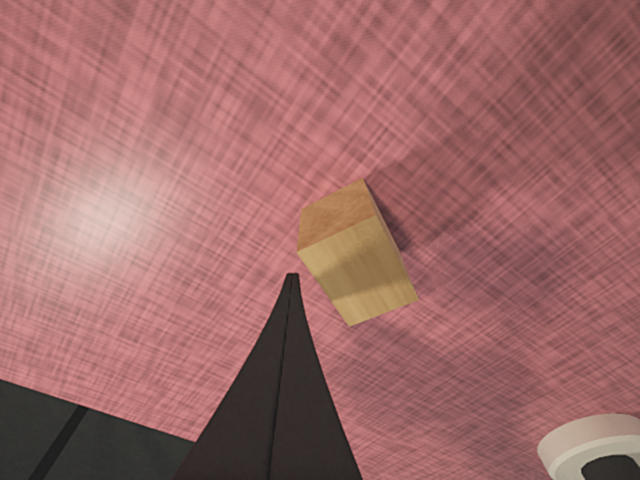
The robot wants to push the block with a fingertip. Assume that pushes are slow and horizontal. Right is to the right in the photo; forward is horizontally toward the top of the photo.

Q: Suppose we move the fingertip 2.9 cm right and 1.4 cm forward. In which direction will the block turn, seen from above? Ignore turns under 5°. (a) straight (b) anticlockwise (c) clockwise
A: a
